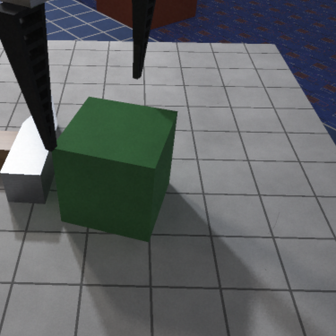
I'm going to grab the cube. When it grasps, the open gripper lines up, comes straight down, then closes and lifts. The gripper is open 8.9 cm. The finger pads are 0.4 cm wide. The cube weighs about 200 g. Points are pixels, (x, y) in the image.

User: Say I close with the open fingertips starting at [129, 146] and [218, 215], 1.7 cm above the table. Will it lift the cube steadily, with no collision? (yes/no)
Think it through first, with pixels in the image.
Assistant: Way in: clear.
The fingers overlap it by 4.3 cm from their tips.
They meet a corner or a slope.
That's too steep for friction to hold.
Answer: no
